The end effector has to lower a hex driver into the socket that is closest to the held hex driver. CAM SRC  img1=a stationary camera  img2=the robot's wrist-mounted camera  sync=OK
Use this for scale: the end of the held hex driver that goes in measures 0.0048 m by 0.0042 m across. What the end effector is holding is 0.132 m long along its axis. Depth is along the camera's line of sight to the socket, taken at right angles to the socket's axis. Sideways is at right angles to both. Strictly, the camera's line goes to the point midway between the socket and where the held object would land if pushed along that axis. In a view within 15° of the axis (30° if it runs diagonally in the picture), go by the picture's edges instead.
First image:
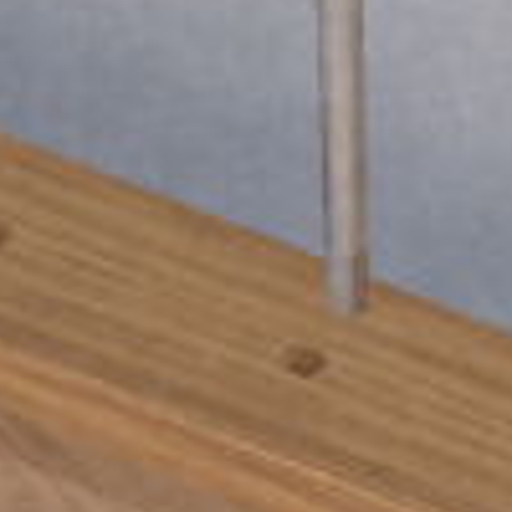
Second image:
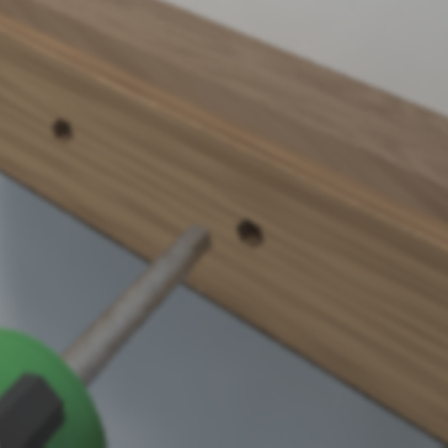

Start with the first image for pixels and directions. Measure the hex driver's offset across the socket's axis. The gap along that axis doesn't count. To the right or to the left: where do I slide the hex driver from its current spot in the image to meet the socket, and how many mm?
To the left, 4.1 mm
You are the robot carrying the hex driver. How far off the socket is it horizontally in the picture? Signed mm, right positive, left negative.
+4.1 mm
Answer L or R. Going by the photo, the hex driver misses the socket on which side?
R
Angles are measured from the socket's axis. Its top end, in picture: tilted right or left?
left
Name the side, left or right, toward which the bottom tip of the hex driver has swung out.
right
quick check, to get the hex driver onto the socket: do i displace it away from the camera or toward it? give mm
away from the camera, 1.2 mm
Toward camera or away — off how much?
1.2 mm toward the camera.
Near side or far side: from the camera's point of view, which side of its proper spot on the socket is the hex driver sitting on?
Near side
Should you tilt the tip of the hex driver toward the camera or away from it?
away
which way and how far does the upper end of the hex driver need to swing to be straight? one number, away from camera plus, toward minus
-3.4°
